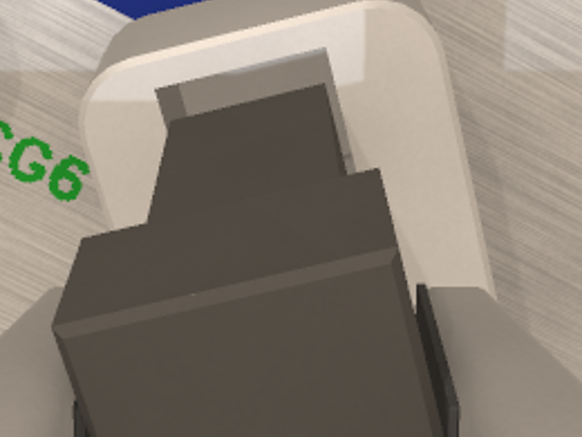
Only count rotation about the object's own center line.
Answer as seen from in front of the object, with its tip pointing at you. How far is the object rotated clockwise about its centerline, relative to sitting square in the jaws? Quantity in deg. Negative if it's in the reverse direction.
14
